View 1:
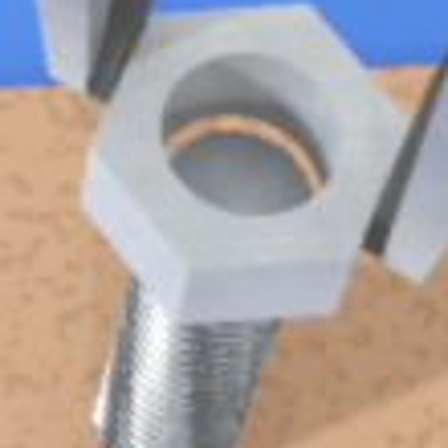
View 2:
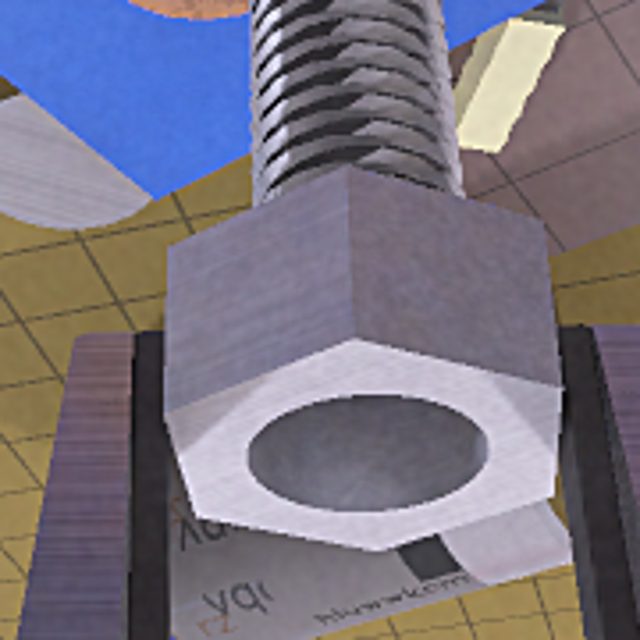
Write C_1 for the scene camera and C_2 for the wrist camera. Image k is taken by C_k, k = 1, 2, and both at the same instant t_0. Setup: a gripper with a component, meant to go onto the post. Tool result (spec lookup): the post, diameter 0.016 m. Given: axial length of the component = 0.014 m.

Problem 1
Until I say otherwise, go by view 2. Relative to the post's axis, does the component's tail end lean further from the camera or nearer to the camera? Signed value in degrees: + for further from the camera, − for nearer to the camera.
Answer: 2
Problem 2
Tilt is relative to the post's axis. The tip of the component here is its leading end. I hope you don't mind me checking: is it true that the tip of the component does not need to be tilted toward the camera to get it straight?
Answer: Yes
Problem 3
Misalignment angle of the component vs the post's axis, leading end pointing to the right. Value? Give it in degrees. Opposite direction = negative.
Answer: 1
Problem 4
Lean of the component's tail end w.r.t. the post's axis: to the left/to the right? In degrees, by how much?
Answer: left, 1°
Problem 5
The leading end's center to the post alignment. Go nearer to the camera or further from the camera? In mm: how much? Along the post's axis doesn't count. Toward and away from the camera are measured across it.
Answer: 0.0 mm
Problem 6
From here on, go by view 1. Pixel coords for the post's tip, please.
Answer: (235, 199)
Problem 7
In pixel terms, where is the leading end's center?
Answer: (234, 194)
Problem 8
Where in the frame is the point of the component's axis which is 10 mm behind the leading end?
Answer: (246, 150)
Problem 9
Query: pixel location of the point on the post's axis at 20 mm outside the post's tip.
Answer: (266, 101)
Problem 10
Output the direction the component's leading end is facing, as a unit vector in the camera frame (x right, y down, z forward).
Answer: [0.01, 0.53, 0.85]
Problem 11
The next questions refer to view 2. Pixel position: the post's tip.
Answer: (363, 283)
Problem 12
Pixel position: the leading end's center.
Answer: (360, 291)
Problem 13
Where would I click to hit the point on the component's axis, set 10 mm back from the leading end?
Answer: (365, 411)
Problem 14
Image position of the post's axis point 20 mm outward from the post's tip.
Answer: (378, 525)
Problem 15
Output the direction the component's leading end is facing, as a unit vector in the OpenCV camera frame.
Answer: [-0.01, -0.87, 0.50]
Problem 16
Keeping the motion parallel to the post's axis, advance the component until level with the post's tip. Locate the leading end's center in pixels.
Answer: (359, 283)
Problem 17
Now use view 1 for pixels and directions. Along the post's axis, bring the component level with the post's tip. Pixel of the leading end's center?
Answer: (233, 198)
